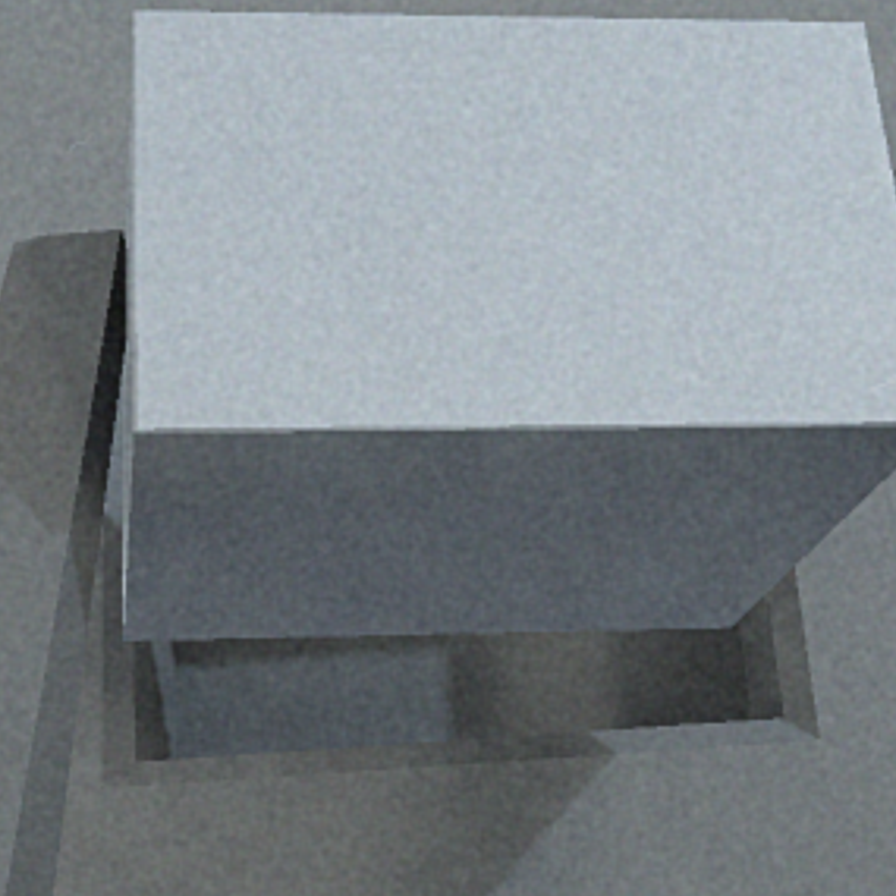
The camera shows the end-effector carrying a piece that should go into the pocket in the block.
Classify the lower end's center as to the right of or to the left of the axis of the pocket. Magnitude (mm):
Left, 1 mm
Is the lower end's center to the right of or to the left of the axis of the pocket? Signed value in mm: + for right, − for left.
-1
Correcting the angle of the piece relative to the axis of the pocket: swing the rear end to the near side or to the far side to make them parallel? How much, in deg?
Near side, 1 deg
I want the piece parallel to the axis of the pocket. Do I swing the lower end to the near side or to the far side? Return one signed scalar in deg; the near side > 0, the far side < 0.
-1
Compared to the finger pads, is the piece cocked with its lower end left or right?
Left
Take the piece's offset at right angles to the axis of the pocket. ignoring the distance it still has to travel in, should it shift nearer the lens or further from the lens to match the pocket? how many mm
nearer the lens, 2 mm
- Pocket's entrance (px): (441, 531)
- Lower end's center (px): (420, 462)
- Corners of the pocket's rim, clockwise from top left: (128, 366), (732, 320), (787, 713), (129, 757)
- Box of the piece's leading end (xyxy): [122, 302, 729, 641]
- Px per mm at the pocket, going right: 13.6
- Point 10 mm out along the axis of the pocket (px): (435, 493)
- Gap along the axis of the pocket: 10 mm
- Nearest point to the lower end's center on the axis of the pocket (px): (435, 494)
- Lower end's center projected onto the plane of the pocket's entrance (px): (426, 501)
